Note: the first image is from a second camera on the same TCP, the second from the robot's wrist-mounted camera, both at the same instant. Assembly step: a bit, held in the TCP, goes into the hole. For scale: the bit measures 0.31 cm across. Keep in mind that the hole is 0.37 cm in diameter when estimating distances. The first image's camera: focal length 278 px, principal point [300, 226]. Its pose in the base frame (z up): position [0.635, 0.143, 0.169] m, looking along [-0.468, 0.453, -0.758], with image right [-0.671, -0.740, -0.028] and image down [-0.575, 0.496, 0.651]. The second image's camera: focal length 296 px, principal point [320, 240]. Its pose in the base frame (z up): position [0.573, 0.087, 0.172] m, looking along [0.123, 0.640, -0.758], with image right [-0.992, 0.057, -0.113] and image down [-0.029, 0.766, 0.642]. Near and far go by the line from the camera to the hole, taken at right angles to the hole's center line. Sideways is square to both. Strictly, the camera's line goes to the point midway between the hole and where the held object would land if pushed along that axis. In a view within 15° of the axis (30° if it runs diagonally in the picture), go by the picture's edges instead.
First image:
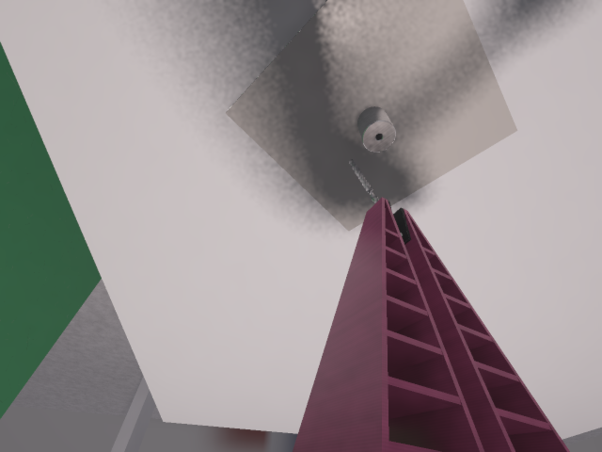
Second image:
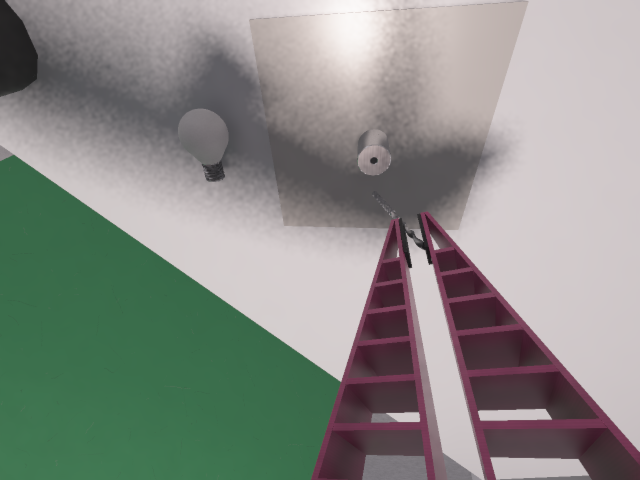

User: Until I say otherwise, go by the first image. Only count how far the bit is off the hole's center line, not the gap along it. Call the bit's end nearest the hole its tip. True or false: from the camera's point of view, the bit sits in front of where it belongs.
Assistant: False
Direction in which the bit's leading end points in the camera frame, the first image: [-0.28, -0.74, 0.61]
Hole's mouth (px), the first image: [379, 137]
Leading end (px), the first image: [350, 161]

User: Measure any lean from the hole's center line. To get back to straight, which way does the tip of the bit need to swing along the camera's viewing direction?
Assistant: Away from the camera

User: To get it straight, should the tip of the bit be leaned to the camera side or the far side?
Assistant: Lean it 16° to the far side.
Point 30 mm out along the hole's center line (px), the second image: [375, 190]
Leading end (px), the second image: [374, 193]

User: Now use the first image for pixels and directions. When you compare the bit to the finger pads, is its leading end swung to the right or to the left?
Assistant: Left

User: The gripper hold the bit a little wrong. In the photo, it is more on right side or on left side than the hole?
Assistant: Left side

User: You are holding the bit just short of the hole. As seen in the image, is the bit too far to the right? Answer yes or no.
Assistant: No

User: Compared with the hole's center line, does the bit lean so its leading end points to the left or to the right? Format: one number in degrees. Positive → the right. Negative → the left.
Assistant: -12

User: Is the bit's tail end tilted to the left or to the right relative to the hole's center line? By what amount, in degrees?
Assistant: 12° right
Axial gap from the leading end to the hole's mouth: 0.6 mm
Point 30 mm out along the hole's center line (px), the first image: [391, 164]
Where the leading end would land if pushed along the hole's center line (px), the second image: [374, 192]
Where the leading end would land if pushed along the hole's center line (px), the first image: [350, 160]
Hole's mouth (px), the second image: [373, 160]
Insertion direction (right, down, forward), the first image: [0.03, -0.65, 0.76]
